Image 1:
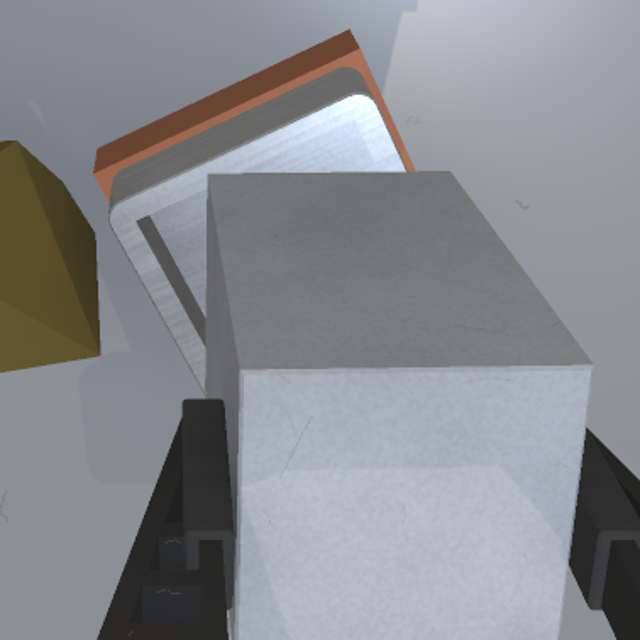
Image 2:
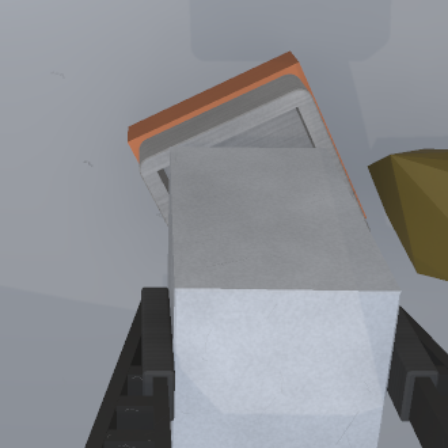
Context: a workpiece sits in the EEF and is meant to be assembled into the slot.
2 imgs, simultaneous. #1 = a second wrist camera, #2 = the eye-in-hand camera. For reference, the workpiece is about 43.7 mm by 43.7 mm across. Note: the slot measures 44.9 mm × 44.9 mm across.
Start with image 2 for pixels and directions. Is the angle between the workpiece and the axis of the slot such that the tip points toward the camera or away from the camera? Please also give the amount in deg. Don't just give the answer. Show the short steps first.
If it were straight, the workpiece would be seen about 26° from end-on
It's seen about 28° from end-on
Its back end leans 28 - 26 = 2° away from the camera, so its tip points toward the camera
Answer: 2° toward
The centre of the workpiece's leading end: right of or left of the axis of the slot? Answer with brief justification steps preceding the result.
Tip at [243, 216], slot at [256, 202]
Gap along the axis ≈ 7.7 mm
Pushed straight in, it lands at [240, 205]
Its miss has a component of 16.4 px left
Scale that way ≈ 3.35 px/mm
Offset = 16.4 / 3.35 = 4.9 mm
Answer: left
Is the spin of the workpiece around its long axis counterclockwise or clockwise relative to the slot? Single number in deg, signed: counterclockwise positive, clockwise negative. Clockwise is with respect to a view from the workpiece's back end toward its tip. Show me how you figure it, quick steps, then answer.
Across its tip, its midline runs from [170, 215] to [317, 217]
Matched to the slot, that would run from [177, 244] to [312, 187]
So it's rolled about 26° clockwise
Answer: -26
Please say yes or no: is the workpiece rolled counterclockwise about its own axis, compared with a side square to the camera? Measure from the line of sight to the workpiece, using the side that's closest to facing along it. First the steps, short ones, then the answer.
Across its tip, its midline runs from [170, 215] to [317, 217]
Square to the camera, that would run from [172, 231] to [316, 201]
So it's rolled about 14° clockwise
Answer: no
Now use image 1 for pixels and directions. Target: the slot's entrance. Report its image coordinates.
[293, 269]
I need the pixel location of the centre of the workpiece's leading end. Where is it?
[323, 282]
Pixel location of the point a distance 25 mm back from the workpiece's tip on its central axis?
[345, 344]
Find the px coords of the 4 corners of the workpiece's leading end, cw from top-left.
[209, 175], [446, 172], [430, 383], [207, 386]
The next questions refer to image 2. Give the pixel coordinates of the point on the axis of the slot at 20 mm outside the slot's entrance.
[266, 232]
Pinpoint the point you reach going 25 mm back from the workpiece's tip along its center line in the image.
[253, 260]
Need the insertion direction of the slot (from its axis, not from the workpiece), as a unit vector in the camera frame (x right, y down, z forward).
[0.00, -0.35, 0.94]
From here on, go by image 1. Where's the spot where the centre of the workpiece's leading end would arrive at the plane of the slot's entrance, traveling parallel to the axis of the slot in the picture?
[319, 265]
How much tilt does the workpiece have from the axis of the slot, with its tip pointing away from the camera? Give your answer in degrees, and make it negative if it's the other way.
+1
